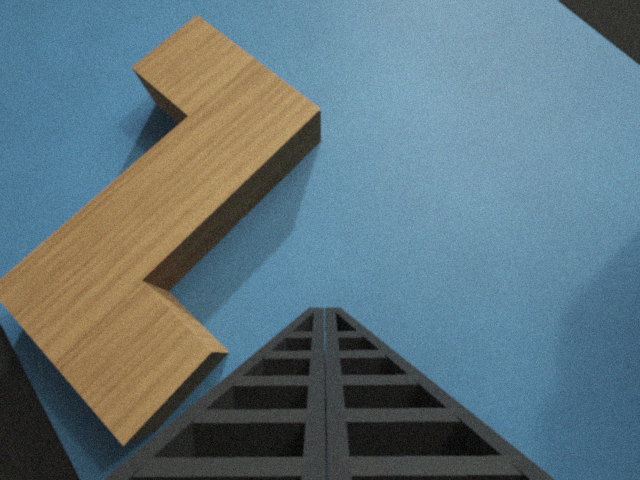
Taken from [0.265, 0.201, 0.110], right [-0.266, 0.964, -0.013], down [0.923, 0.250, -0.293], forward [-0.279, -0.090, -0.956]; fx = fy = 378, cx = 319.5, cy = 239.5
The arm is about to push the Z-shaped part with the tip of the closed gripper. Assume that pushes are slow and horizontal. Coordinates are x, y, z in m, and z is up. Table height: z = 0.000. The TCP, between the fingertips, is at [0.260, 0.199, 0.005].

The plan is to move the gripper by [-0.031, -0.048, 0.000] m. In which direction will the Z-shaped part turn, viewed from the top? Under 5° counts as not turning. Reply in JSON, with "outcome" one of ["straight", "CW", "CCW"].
{"outcome": "CCW"}

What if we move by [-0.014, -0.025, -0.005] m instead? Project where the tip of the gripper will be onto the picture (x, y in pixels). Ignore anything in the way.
[254, 268]

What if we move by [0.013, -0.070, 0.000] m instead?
[68, 316]
